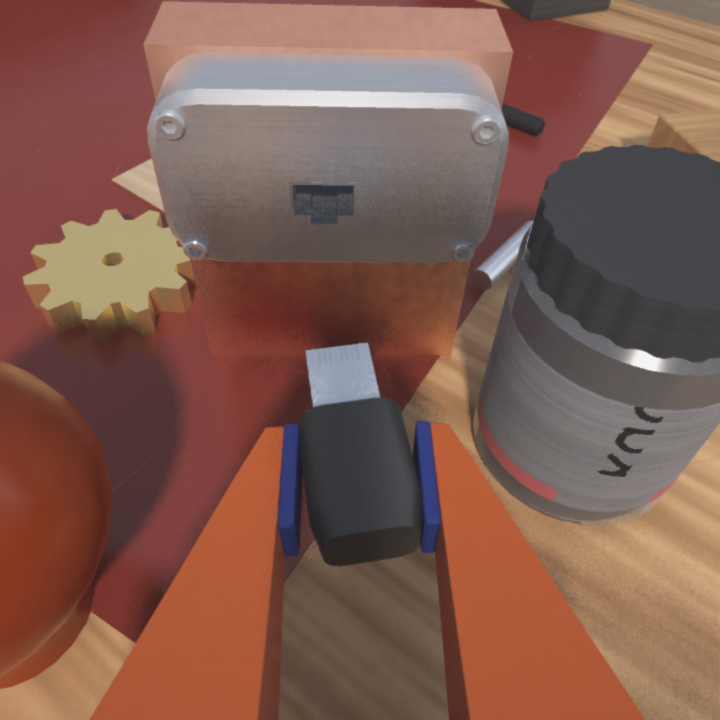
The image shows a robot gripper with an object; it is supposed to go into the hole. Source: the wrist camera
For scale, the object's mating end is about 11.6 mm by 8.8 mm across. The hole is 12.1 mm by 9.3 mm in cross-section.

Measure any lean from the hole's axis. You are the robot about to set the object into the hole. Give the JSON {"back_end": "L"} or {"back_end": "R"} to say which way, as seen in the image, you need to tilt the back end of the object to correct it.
{"back_end": "L"}
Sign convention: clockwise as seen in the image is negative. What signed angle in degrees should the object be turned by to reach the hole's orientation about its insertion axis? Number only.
-2.2
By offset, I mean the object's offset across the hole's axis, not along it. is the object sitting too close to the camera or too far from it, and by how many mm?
too far from the camera, 15 mm
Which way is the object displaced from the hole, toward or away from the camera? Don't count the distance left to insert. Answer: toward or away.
away
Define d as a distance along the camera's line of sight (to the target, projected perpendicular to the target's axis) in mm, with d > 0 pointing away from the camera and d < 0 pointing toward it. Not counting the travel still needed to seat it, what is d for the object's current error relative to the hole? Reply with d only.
15
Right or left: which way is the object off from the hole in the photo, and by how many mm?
Right, 3 mm
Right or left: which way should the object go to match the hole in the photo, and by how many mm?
Left, 3 mm
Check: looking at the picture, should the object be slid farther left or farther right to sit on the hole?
Farther left
